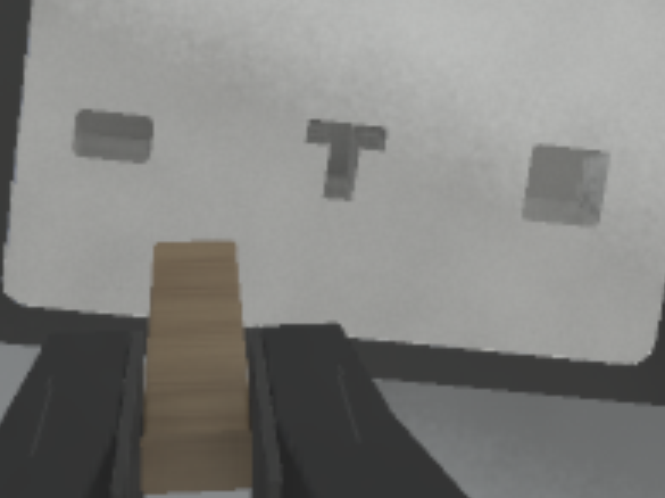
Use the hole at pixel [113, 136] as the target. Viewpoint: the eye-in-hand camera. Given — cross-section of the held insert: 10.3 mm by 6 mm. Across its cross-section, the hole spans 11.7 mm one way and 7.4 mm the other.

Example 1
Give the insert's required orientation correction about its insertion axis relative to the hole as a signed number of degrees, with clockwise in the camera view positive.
7°

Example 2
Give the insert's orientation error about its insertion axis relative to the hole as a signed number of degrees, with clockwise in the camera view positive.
-7°

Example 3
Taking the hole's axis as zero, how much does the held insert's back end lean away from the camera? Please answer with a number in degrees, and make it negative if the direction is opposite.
0

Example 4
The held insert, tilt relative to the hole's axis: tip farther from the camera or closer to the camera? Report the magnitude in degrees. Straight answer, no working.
0 degrees

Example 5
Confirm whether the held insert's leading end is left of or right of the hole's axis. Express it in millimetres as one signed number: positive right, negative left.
+14

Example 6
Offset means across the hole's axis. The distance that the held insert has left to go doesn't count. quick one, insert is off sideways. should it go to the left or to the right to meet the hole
to the left

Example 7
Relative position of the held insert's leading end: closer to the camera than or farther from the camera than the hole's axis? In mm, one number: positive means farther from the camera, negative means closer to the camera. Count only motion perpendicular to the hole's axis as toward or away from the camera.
+3
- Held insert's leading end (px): (195, 264)
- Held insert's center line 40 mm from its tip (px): (197, 435)
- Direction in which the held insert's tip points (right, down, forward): [-0.10, -0.15, 0.98]
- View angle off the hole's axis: 19 degrees
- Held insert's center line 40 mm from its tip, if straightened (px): (184, 437)
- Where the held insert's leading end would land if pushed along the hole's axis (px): (200, 168)
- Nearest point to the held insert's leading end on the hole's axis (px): (88, 226)
